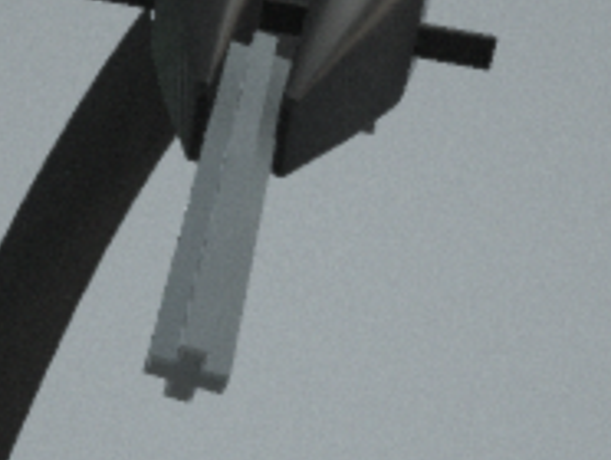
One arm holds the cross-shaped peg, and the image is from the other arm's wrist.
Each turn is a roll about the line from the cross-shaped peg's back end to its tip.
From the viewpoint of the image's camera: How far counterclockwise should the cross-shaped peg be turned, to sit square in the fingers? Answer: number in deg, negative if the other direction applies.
10.7
